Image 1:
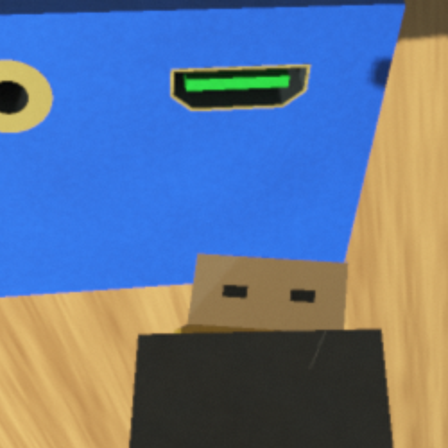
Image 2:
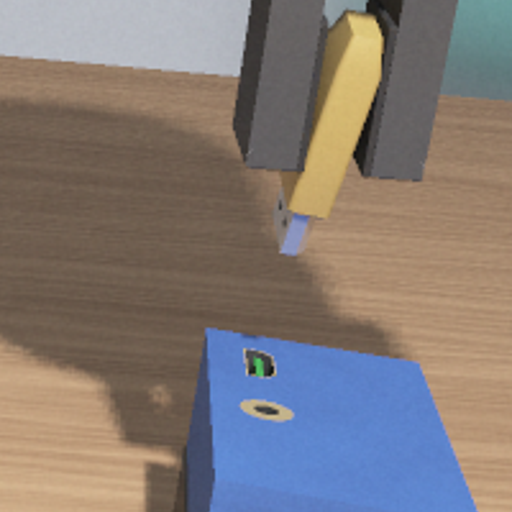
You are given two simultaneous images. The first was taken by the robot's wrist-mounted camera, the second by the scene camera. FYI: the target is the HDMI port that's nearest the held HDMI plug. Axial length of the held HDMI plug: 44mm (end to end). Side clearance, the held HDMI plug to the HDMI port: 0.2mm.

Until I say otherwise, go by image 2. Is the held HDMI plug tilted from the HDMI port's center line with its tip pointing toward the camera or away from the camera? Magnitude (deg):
14 deg away
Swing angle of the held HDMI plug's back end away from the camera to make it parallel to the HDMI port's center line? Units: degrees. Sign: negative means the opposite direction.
14
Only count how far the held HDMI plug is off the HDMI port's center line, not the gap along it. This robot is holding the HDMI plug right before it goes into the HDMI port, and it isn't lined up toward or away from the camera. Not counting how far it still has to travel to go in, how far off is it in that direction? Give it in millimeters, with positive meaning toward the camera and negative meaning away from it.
+1.1 mm
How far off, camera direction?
1.1 mm too close to the camera.
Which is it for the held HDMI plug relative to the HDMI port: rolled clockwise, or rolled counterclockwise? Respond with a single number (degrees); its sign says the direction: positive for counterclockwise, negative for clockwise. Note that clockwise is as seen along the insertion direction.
6
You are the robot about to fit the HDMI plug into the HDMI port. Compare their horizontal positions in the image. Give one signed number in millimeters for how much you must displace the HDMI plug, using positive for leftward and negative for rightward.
+1.0 mm
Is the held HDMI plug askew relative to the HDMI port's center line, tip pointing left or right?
left
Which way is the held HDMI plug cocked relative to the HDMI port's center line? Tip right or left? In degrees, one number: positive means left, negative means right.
8
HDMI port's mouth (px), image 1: x=239, y=88
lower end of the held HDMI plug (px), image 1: x=272, y=270
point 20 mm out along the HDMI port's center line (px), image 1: x=274, y=220
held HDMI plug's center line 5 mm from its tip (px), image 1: x=268, y=314
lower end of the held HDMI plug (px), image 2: x=287, y=236
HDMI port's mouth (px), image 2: x=259, y=363
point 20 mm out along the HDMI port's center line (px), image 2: x=277, y=263
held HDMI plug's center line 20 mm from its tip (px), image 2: x=321, y=143
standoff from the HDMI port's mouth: 25.8 mm
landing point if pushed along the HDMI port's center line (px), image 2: x=265, y=366
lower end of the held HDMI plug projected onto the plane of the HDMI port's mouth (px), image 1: x=228, y=95
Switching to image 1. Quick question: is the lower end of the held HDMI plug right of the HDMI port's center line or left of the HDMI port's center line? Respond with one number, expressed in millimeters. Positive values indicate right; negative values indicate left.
-1.4
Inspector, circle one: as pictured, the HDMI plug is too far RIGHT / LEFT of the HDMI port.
Left
